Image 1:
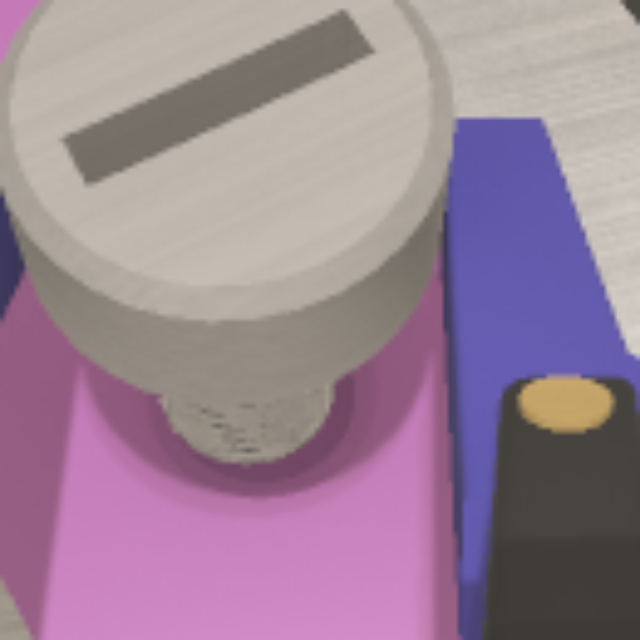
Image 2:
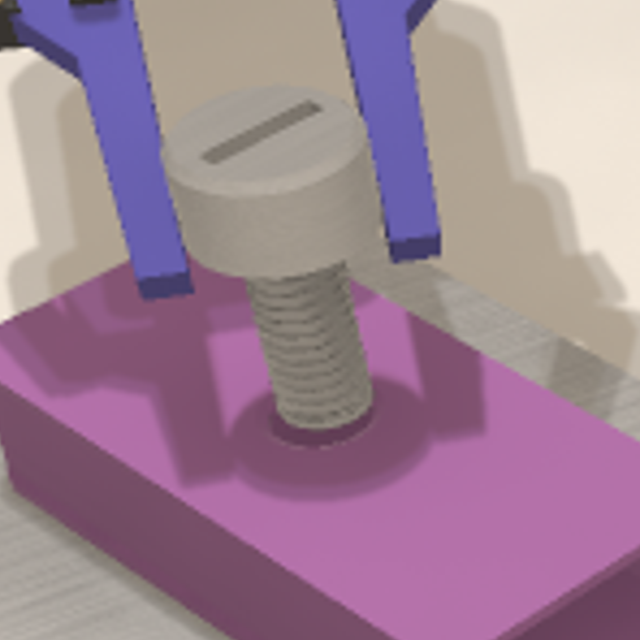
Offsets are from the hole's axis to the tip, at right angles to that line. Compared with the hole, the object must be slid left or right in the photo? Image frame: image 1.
Right

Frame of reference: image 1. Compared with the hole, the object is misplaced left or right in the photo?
Left
